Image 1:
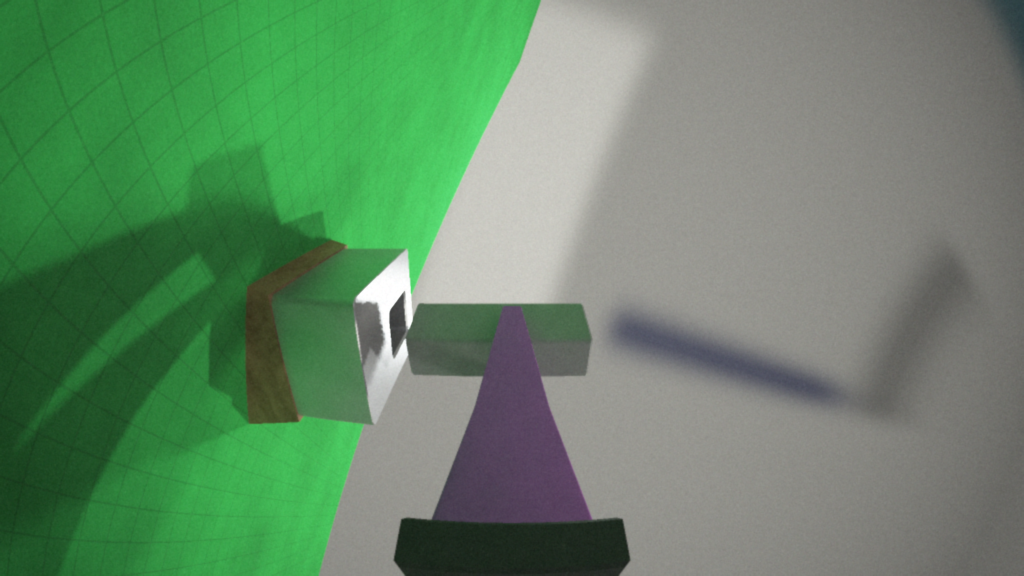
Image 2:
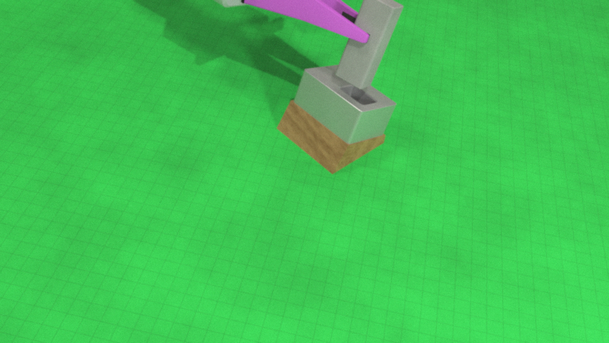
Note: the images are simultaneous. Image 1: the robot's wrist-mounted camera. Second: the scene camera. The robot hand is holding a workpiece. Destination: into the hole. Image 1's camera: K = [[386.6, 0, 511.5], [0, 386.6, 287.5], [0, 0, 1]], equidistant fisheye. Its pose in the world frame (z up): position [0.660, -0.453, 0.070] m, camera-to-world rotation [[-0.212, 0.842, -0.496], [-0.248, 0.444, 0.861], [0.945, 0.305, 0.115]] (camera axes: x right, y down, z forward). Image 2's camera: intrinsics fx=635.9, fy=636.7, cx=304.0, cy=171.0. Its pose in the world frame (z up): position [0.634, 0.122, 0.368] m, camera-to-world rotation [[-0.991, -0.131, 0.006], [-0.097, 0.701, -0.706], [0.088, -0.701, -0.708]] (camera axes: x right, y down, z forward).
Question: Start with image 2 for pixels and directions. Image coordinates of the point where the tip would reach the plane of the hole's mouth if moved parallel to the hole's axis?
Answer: (348, 89)

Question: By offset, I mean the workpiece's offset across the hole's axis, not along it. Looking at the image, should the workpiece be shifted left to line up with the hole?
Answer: No

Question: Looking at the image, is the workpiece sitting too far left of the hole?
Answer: Yes

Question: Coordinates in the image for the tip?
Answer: (352, 80)

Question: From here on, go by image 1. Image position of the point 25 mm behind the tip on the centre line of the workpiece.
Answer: (474, 339)

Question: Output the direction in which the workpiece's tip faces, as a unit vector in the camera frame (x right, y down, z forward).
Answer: [-1.00, 0.00, 0.00]

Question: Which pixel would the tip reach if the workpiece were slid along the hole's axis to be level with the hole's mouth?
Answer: (395, 337)

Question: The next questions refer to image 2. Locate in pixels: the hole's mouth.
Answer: (358, 94)

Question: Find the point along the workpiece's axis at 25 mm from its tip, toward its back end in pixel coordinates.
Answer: (363, 52)

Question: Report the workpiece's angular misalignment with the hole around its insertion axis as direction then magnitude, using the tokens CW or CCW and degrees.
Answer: CCW 11

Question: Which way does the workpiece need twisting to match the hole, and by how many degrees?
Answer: Clockwise, 11°

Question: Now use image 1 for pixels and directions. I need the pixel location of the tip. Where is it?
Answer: (414, 338)

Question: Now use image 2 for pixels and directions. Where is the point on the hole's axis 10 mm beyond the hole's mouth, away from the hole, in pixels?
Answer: (362, 83)

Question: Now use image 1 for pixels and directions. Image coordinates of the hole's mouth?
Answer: (399, 322)

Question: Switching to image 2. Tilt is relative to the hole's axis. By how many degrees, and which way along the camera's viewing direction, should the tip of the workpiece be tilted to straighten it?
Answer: 2° away from the camera

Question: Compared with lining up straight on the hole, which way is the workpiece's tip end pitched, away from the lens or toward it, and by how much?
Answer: Toward the lens, 2°

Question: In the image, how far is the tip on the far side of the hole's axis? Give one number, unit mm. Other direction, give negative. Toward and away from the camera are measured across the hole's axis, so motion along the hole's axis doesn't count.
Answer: 2.1

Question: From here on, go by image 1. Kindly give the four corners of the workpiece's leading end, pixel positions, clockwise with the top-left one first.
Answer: (417, 304), (423, 336), (412, 374), (404, 339)

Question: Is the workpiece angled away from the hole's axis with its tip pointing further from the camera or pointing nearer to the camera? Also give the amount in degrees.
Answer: 1 degree further
